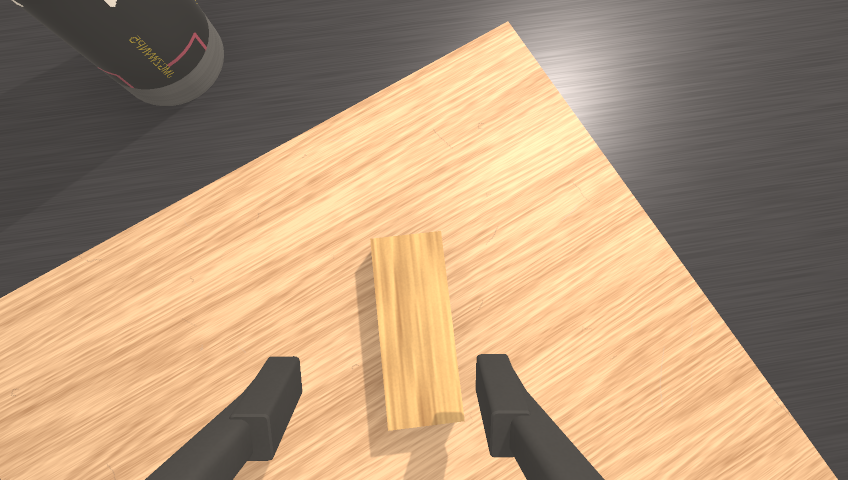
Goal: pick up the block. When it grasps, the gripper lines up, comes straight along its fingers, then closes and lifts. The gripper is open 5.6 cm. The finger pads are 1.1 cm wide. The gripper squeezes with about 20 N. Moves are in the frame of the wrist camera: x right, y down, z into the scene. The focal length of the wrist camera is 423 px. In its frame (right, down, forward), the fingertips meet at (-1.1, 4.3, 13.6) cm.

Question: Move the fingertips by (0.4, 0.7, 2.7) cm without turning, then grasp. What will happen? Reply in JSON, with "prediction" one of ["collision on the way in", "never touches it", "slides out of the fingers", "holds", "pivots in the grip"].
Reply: {"prediction": "holds"}
